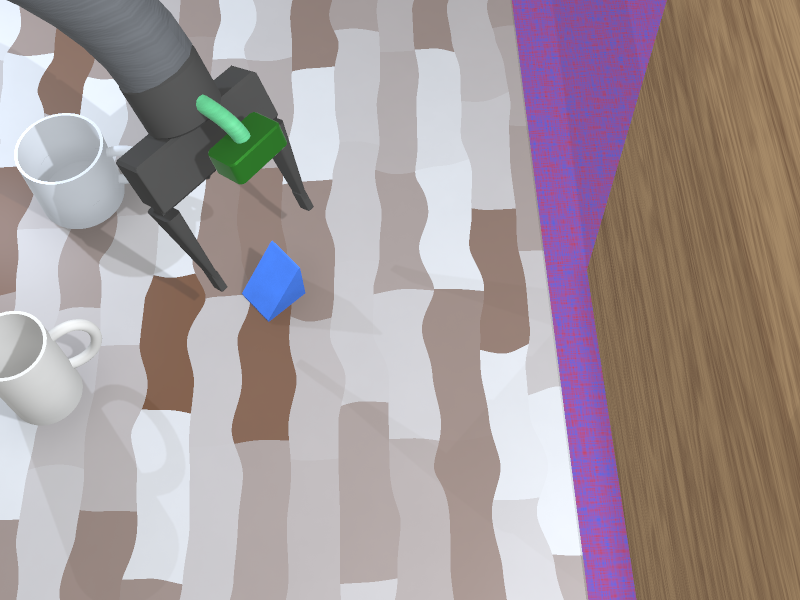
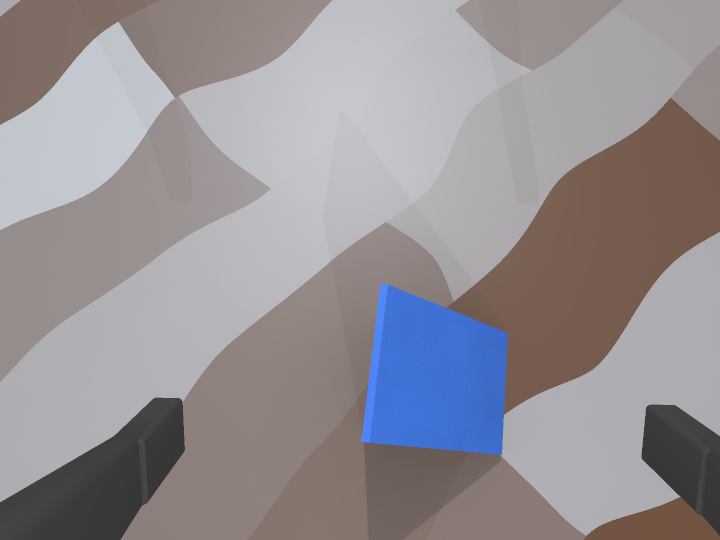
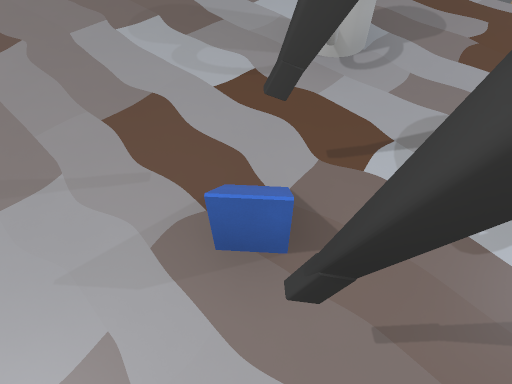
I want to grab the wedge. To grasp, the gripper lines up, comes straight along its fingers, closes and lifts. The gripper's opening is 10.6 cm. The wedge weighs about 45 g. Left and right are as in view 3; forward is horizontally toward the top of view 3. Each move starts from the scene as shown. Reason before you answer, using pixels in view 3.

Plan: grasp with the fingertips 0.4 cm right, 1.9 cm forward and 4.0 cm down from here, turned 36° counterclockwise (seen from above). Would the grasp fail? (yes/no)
Open fingertips: (231, 143) and (357, 256)
Their height above the table: 1.6 cm
Way in: clear.
The fingers overlap it by 0.6 cm from their tips.
They meet a corner or a slope.
That's too steep for friction to hold.
Answer: yes

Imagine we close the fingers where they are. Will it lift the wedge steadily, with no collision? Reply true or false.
Open fingertips: (274, 98) and (300, 282)
Their height above the table: 5.6 cm
Way in: clear.
Between the pads: nothing. They close 0.6 cm short of it.
Answer: false

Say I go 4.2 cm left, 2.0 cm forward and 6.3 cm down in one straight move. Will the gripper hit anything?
Path of the gripper's tip: (284, 170) to (211, 214)
Height above the table: 5.6 cm to -0.6 cm
After 6.7 cm, a finger hits the table at (227, 298).
Answer: Yes.
